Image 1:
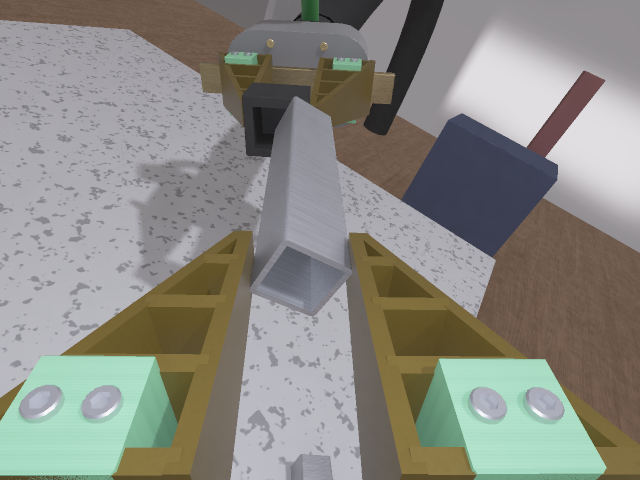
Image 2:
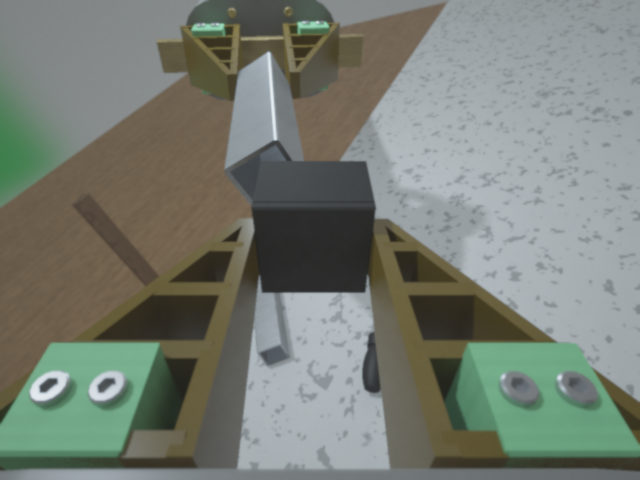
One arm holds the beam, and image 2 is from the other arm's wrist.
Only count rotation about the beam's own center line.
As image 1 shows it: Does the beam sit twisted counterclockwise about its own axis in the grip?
No

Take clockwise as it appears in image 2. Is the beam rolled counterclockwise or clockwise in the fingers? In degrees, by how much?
Counterclockwise, 29 degrees

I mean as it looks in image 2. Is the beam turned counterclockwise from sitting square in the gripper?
Yes
